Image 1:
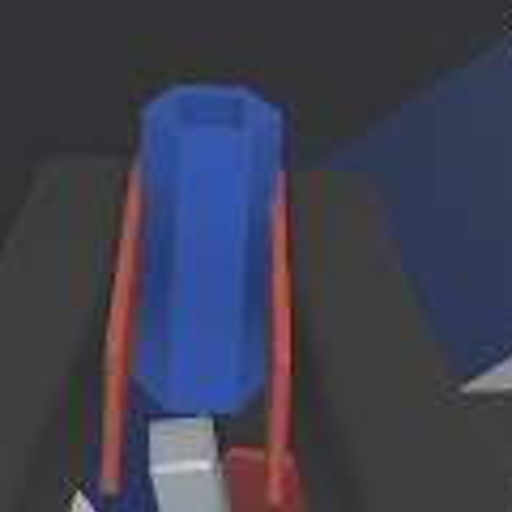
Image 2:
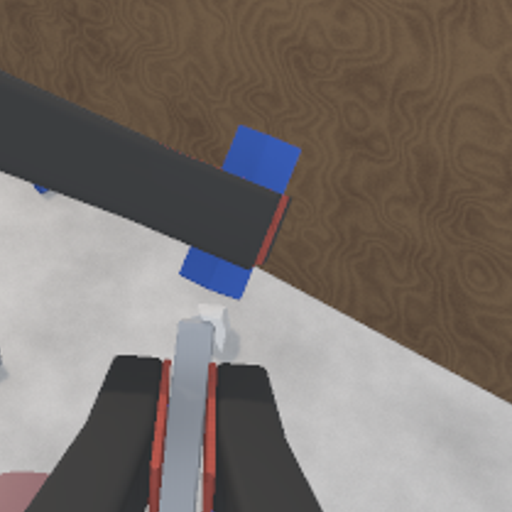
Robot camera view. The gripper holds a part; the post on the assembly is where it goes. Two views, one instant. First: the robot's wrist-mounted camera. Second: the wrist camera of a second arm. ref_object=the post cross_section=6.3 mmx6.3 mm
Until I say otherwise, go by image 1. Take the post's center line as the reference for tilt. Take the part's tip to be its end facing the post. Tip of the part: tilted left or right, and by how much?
Left by 14°
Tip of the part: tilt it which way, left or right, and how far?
14° to the right
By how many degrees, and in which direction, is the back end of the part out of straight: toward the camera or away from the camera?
15°, away from the camera
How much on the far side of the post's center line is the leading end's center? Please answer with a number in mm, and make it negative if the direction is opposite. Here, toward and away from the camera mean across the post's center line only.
1.4
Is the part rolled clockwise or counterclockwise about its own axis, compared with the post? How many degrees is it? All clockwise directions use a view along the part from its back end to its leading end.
Counterclockwise, 2 degrees
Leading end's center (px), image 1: (198, 380)
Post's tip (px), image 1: (179, 440)
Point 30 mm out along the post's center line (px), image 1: (130, 224)
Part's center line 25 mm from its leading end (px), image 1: (210, 149)
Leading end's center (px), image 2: (210, 286)
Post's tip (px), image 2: (197, 320)
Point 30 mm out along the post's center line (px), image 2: (215, 161)
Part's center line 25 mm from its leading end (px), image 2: (262, 158)
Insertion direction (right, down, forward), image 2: [-0.13, 0.96, -0.26]
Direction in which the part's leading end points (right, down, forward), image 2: [-0.38, 0.93, -0.02]
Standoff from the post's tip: 6.2 mm
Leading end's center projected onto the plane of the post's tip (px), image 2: (206, 320)
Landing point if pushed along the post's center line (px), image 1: (207, 422)
